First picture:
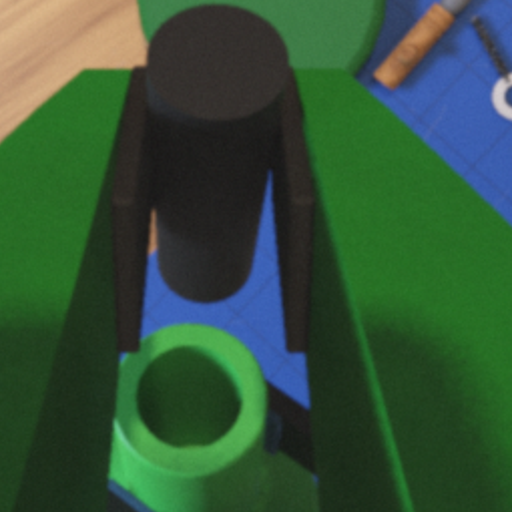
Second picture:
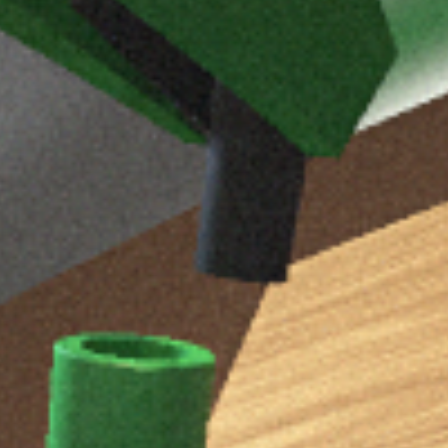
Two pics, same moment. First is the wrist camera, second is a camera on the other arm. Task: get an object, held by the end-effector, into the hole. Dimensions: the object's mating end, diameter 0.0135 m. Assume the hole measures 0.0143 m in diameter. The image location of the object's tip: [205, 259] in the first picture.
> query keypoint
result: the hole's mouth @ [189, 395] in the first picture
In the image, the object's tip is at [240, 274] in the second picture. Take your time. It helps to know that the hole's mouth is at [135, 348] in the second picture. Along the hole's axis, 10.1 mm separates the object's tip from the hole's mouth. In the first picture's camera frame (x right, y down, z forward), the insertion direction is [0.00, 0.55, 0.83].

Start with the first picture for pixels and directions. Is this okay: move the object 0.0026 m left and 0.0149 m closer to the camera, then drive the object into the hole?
Yes. It's already straight, so go ahead.
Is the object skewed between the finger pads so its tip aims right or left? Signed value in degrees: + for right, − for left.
-1.9
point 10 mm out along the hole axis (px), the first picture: [188, 368]
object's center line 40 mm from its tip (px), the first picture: [216, 86]
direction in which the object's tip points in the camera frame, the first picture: [-0.03, 0.55, 0.83]
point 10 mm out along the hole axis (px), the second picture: [142, 271]
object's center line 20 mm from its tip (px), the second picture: [260, 128]
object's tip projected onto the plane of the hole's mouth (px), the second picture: [232, 347]
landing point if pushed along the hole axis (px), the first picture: [205, 291]
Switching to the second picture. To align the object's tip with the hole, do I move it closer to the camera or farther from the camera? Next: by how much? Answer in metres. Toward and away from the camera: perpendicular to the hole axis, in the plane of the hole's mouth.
closer, 0.0083 m
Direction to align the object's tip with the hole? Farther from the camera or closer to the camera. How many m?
closer, 0.0083 m
